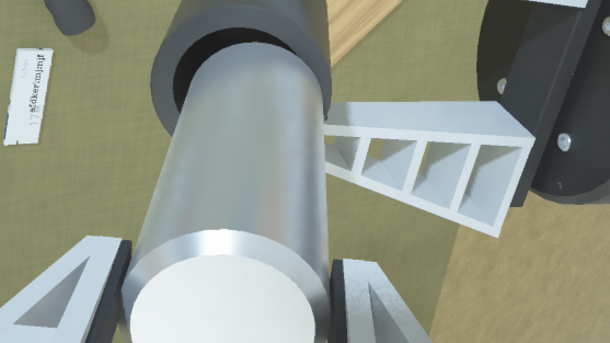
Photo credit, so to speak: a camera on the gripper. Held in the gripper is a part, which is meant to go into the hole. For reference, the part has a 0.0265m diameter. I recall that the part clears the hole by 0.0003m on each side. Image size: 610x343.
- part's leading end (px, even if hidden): (256, 100)
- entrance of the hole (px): (241, 90)
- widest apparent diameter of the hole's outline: 137 px
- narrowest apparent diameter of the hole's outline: 122 px
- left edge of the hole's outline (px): (173, 80)
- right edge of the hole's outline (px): (308, 101)
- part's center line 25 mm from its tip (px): (246, 165)
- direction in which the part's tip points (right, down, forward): [-0.03, -0.37, 0.93]
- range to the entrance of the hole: 15.5 cm
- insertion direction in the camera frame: [-0.02, -0.39, 0.92]
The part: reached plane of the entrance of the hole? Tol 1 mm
yes
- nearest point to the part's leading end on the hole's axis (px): (241, 91)
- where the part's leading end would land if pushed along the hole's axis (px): (256, 99)
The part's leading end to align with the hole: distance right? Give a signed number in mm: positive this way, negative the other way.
-3.2
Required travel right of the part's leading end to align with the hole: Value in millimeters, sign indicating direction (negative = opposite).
-3.2
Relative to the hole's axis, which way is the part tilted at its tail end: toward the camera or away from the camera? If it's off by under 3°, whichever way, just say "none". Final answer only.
none
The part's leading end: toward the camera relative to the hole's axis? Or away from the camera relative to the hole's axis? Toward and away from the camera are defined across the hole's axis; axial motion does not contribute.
away
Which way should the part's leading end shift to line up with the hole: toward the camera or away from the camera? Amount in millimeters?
toward, 1.5 mm
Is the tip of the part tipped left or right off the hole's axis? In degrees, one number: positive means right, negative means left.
0
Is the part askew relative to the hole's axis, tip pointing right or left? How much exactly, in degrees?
0°
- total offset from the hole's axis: 3.5 mm
